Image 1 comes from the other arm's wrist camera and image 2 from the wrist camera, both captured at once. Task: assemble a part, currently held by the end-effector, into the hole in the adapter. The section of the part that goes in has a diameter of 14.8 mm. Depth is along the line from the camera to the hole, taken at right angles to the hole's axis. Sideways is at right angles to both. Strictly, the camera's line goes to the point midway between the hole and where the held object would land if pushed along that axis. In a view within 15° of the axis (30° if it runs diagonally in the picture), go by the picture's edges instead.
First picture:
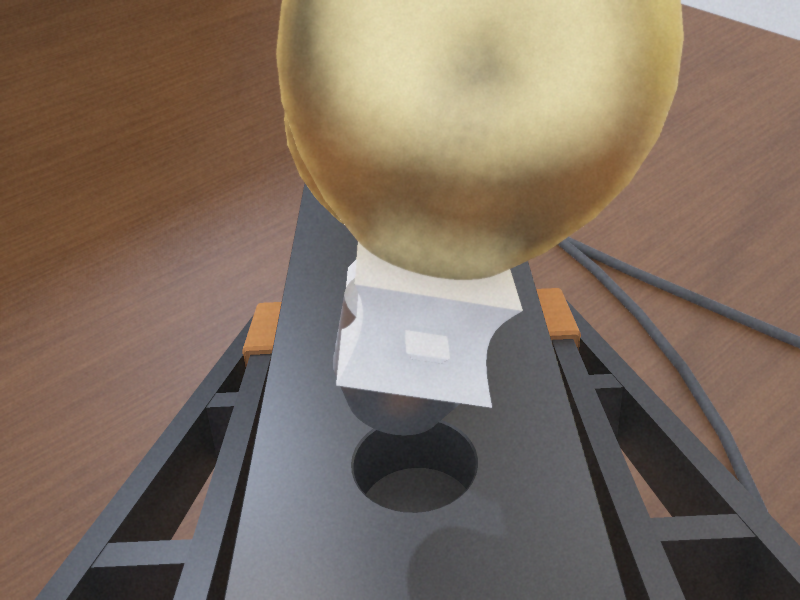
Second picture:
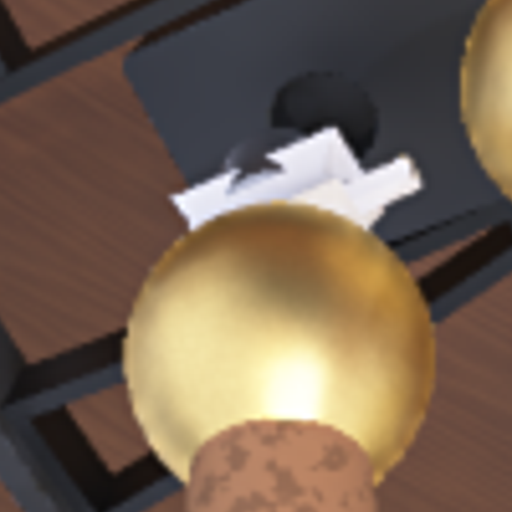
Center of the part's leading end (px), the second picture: (279, 159)
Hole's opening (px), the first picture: (414, 461)
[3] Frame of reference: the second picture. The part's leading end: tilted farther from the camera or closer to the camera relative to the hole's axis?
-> Closer
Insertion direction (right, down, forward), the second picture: [0.17, -0.27, 0.95]
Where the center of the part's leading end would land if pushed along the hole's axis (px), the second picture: (297, 120)
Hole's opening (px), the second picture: (323, 123)
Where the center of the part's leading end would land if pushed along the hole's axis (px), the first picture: (399, 482)
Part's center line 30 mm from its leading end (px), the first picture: (455, 140)
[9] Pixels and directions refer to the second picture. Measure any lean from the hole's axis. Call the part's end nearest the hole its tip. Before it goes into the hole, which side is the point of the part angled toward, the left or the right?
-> It's angled toward the left.
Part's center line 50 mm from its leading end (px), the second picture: (280, 447)
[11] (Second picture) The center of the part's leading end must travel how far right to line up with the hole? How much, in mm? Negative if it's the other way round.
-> 3.5
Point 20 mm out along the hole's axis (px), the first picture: (407, 332)
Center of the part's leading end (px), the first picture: (394, 403)
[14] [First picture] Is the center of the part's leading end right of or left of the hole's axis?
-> Left
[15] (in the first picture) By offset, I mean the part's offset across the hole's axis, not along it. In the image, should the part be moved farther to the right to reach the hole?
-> Yes
